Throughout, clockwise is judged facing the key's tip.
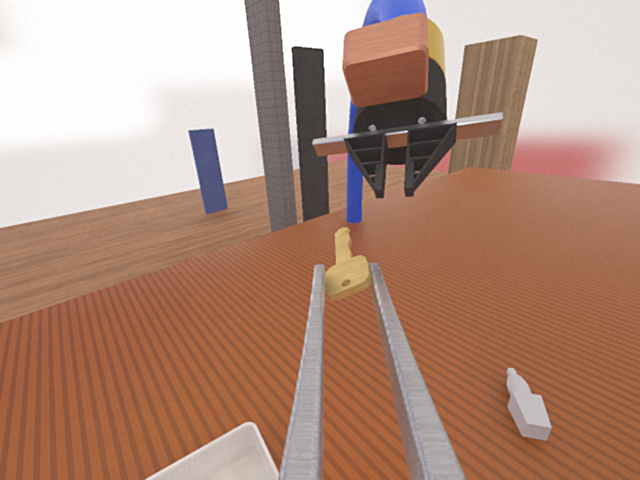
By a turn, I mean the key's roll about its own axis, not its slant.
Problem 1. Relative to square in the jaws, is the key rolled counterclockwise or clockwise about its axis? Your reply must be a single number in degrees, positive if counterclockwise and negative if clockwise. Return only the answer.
-26
